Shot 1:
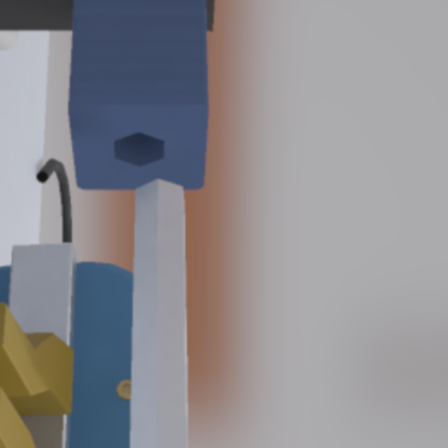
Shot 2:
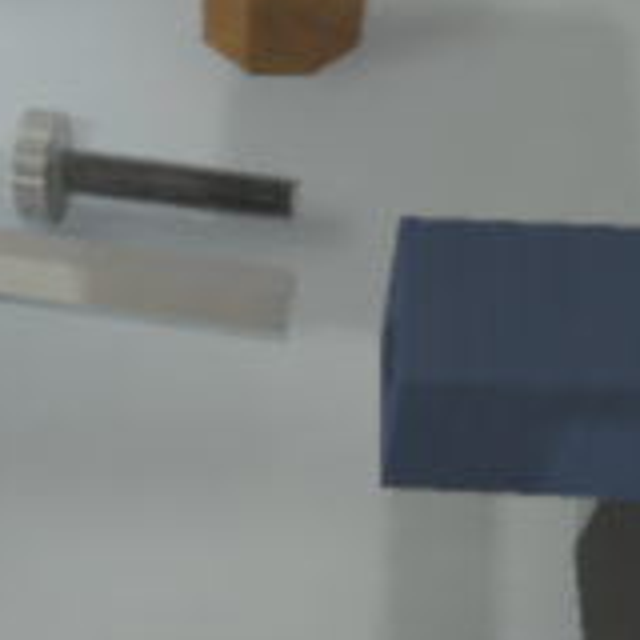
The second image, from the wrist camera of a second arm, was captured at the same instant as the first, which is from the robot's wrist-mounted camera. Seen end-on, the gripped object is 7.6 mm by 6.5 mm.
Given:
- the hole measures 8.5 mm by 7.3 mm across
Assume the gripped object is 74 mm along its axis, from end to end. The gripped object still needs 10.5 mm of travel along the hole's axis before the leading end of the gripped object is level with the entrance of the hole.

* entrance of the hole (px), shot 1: (139, 149)
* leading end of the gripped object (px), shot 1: (160, 197)
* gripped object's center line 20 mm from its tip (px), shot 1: (159, 314)
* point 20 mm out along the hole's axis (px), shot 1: (137, 267)
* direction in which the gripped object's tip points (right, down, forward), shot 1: [0.00, -0.80, 0.60]
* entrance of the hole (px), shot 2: (389, 356)
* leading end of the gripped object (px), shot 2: (289, 307)
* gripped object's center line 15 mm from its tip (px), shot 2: (145, 286)
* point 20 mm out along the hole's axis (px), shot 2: (194, 347)
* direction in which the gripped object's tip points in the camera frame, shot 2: [0.98, 0.16, -0.09]
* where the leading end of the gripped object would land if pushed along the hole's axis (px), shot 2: (393, 311)
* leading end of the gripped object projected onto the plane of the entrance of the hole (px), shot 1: (160, 136)
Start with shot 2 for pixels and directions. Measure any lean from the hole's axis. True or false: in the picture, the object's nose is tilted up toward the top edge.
False
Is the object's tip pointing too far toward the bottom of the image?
Yes
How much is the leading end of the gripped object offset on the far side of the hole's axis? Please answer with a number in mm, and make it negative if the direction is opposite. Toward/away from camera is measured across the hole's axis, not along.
-0.2
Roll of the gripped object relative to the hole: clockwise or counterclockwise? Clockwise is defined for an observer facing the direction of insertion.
counterclockwise
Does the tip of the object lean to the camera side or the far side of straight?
It leans to the camera side, by 4.8°.
